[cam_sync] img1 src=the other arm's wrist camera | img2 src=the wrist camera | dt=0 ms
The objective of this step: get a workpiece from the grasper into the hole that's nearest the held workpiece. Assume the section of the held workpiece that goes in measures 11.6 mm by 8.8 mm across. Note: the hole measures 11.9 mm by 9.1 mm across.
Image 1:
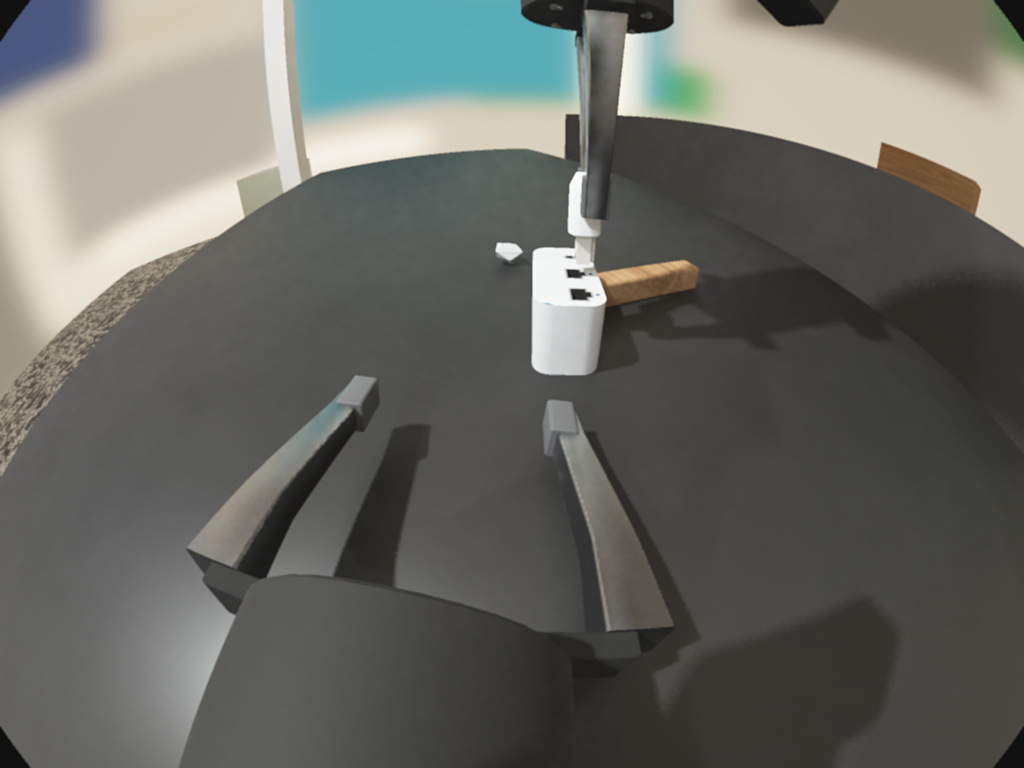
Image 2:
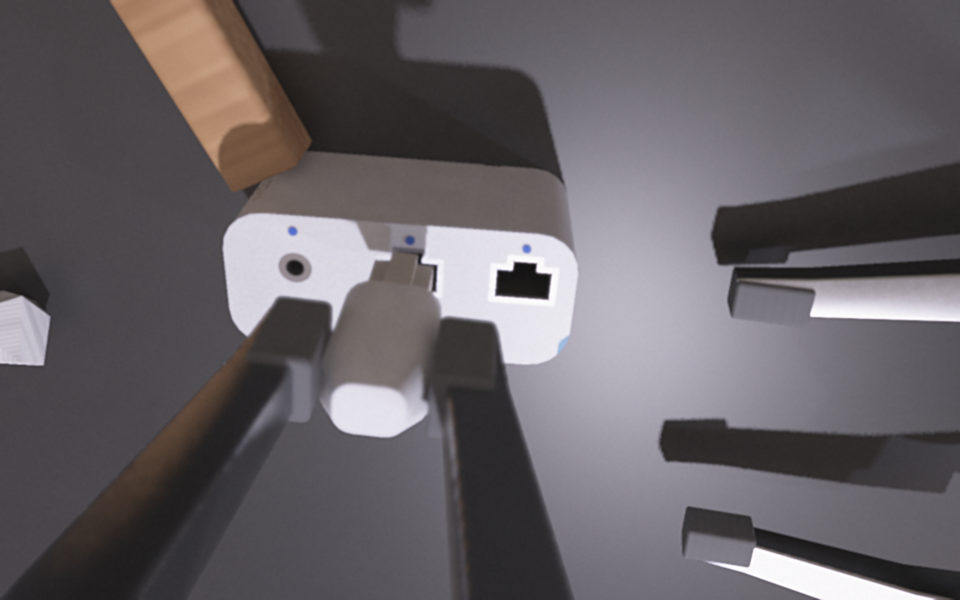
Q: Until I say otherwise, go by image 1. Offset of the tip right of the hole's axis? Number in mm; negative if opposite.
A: +3.6

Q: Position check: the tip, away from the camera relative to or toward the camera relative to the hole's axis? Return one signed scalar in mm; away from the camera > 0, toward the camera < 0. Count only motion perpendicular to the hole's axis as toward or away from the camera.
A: +1.0

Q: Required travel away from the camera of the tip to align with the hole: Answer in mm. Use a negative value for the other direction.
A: -1.0

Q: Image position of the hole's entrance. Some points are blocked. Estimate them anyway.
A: (573, 273)

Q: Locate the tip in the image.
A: (581, 260)

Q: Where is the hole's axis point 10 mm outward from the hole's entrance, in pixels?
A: (574, 254)

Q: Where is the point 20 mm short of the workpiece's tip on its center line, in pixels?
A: (584, 221)

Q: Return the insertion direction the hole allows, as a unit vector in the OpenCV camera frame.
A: [0.01, 0.78, 0.63]

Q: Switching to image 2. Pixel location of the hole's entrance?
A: (409, 276)

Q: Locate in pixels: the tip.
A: (403, 276)

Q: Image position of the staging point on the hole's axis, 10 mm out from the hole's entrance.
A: (403, 300)

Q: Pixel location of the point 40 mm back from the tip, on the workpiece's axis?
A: (371, 399)

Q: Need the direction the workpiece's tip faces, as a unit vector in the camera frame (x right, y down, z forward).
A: [0.02, -0.50, 0.86]

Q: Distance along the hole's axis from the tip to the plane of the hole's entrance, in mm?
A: 7.0 mm

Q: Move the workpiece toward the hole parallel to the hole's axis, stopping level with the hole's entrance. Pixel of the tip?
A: (407, 260)

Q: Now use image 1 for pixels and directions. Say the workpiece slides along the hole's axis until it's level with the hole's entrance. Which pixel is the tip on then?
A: (580, 273)

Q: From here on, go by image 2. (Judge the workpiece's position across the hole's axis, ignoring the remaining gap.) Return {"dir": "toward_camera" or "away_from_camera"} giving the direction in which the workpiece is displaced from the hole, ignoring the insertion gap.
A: {"dir": "toward_camera"}

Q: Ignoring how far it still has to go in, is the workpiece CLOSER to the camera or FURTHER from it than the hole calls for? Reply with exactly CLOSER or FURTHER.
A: CLOSER
